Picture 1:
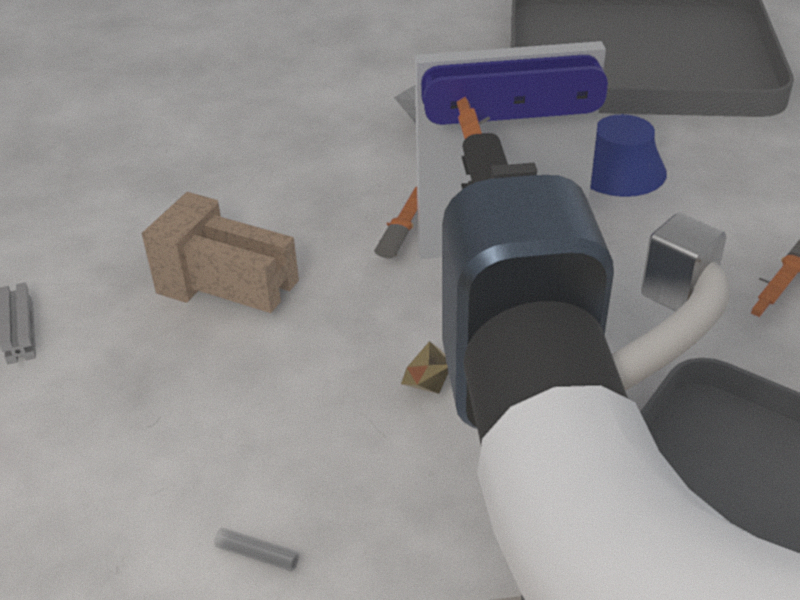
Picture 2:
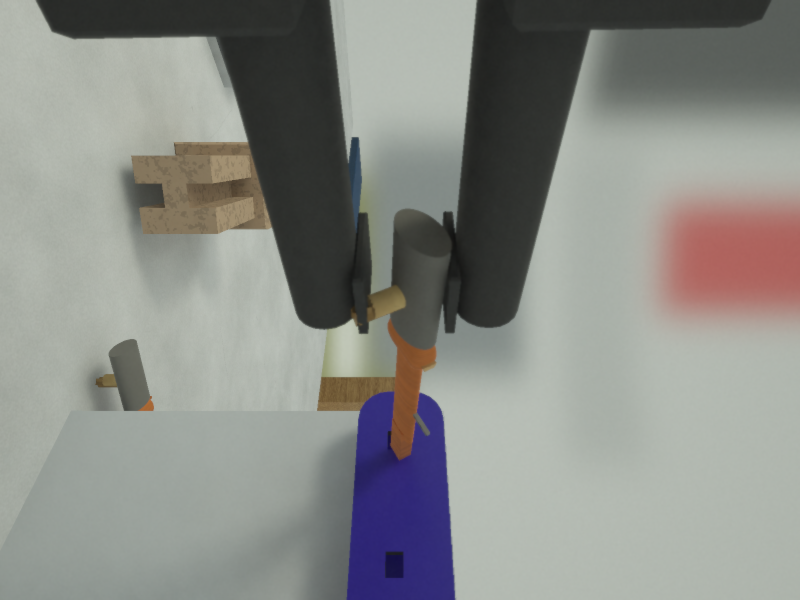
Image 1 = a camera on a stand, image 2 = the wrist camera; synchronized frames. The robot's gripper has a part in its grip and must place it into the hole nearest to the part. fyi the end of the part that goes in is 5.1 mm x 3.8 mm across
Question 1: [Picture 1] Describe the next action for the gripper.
Tilt the part's back end 2 degrees away from the camera, pivoting on its tip. Roll it 30 degrees clockwise, as seen from its back end. Shift the part 4 mm left and 1 mm away from the camera. Then push it straight in.

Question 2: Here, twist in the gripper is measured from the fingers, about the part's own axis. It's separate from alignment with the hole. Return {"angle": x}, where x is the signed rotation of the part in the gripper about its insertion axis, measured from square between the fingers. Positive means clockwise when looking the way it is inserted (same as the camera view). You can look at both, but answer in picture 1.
{"angle": -30}

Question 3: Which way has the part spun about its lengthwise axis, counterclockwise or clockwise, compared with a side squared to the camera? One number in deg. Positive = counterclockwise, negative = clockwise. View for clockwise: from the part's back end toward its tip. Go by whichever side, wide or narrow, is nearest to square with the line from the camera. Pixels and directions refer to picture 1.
14
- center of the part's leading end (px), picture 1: (462, 101)
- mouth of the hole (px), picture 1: (456, 104)
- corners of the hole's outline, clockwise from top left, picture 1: (450, 101), (461, 100), (461, 108), (450, 109)
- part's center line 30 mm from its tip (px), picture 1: (471, 130)
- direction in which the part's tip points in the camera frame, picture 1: [-0.09, -0.62, 0.78]
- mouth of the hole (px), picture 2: (395, 440)
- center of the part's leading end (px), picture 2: (400, 450)
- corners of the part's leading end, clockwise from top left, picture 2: (390, 446), (401, 440), (410, 454), (399, 461)
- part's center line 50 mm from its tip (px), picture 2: (410, 346)
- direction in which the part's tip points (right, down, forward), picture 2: [-0.04, 0.67, 0.74]
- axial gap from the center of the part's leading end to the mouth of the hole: 0 mm
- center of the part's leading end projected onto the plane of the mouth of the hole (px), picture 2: (400, 450)
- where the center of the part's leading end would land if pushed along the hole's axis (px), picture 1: (462, 101)

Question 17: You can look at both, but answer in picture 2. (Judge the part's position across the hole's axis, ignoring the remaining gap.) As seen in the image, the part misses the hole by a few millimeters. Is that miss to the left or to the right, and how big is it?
To the right, 2 mm

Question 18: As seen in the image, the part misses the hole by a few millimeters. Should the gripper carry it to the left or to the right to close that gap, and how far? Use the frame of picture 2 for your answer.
To the left, 2 mm
